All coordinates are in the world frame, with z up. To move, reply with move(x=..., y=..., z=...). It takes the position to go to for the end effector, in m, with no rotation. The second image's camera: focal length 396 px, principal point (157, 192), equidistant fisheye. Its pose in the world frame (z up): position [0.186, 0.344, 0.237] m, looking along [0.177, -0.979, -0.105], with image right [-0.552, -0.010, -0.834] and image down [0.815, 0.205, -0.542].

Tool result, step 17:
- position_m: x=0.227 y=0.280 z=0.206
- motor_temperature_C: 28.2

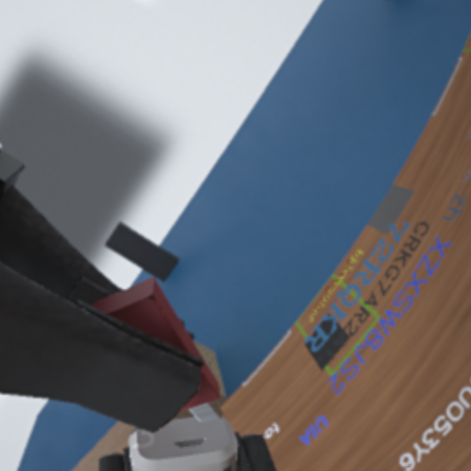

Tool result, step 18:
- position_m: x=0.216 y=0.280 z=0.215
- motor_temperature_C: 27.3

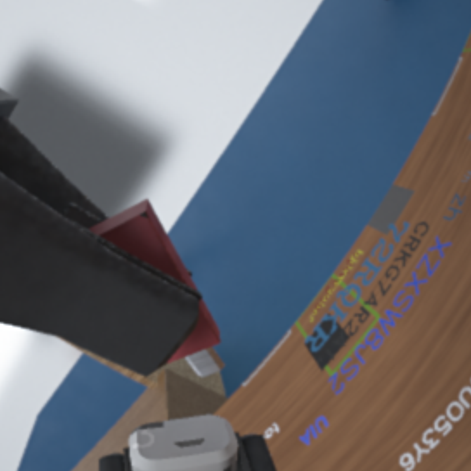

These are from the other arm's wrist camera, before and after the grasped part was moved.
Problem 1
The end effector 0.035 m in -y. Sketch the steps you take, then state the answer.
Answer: Now at x=0.216 y=0.280 z=0.215
Move by x=0.000 y=-0.035 z=0.000
x: 0.216 + 0.000 = 0.216
y: 0.280 - 0.035 = 0.245
z: 0.215 + 0.000 = 0.215
Final answer: move(x=0.216, y=0.245, z=0.215)
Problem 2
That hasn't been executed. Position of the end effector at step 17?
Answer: x=0.227 y=0.280 z=0.206
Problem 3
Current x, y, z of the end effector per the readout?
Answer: x=0.216 y=0.280 z=0.215
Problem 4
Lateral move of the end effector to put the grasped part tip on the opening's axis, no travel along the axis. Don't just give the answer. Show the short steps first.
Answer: Now at x=0.216 y=0.280 z=0.215
Move by x=0.003 y=0.006 z=0.004
x: 0.216 + 0.003 = 0.219
y: 0.280 + 0.006 = 0.286
z: 0.215 + 0.004 = 0.219
Final answer: move(x=0.219, y=0.286, z=0.219)
